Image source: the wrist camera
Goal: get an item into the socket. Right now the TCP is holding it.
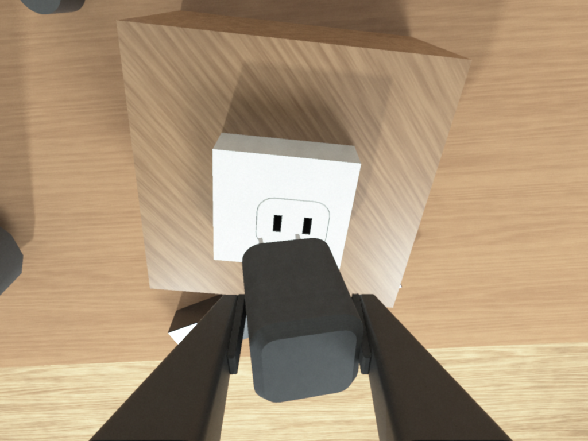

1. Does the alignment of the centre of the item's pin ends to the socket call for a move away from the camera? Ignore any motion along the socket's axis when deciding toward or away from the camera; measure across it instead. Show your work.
Tip at (278, 242), socket at (292, 224)
Gap along the axis ≈ 27.8 mm
Pushed straight in, it lands at (281, 204)
Its miss has a component of 20.1 px towards the camera
Scale that way ≈ 2.07 px/mm
Offset = 20.1 / 2.07 = 9.7 mm
Answer: Yes

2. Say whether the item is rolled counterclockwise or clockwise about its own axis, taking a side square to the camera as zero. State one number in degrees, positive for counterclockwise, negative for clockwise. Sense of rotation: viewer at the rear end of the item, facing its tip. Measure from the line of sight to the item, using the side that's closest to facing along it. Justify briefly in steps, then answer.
Across its tip, its midline runs from (258, 244) to (298, 240)
Square to the camera, that would run from (259, 247) to (298, 237)
So it's rolled about 9° clockwise
Answer: -9

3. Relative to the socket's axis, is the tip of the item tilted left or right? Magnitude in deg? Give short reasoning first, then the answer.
Tip at (278, 242)
50 mm back along its center line: (307, 361)
If it were straight, that would be at (270, 362)
The difference has a component of 37.4 px right
At about 4.23 px/mm, that's 37.4 / 4.23 = 8.8 mm
Its rear end leans asin(8.8 / 50) = 10° that way, so its tip points left
Answer: 10° left

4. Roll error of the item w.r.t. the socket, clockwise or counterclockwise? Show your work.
Across its tip, its midline runs from (258, 244) to (298, 240)
Matched to the socket, that would run from (258, 242) to (298, 242)
So it's rolled about 6° counterclockwise
Answer: Counterclockwise

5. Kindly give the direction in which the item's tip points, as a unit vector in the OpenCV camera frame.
[-0.17, -0.52, 0.84]

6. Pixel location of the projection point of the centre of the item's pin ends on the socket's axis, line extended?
(291, 265)
